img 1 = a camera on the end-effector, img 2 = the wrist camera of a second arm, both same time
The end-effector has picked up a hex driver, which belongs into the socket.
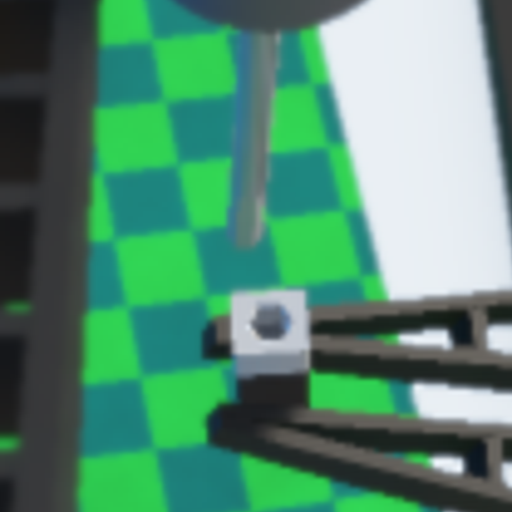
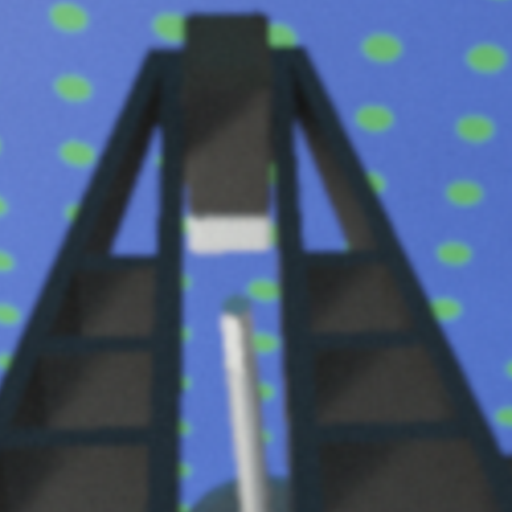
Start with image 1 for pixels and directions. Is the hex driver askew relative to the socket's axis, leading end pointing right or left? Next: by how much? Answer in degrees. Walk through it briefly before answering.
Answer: Leading end at (244, 234)
30 mm back along its center line: (256, 66)
If it were straight, that would be at (231, 52)
The difference has a component of 24.5 px right
At about 12.72 px/mm, that's 24.5 / 12.72 = 1.9 mm
Its tail end leans asin(1.9 / 30) = 4° that way, so its leading end points left
Answer: Left, 4 degrees

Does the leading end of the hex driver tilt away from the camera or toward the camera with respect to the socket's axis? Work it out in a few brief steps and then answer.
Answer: Leading end at (244, 234)
30 mm back along its center line: (256, 66)
If it were straight, that would be at (231, 52)
The difference has a component of 14.7 px toward the camera
At about 10.65 px/mm, that's 14.7 / 10.65 = 1.4 mm
Its tail end leans asin(1.4 / 30) = 3° that way, so its leading end points away from the camera
Answer: Away

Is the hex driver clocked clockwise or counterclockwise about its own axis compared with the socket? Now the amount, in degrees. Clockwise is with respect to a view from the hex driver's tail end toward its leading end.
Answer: Hard to tell from this view: somewhere between 9 degrees clockwise and 21 degrees counterclockwise. A closer look or another angle would help.

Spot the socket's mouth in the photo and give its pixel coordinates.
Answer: (269, 322)

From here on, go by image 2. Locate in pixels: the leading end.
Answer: (236, 305)

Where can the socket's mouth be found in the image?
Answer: (229, 214)

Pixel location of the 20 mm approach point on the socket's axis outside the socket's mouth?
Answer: (231, 328)

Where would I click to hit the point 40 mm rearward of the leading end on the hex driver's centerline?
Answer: (256, 503)

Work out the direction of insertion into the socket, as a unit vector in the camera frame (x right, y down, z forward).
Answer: [-0.01, -0.56, -0.83]

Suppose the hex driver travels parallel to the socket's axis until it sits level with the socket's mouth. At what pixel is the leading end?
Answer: (235, 195)

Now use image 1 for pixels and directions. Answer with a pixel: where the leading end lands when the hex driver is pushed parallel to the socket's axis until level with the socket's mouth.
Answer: (250, 327)

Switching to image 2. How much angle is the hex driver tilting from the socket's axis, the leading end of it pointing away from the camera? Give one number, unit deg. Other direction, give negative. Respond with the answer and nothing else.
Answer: 4

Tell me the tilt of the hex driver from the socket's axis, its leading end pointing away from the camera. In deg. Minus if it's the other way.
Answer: 4
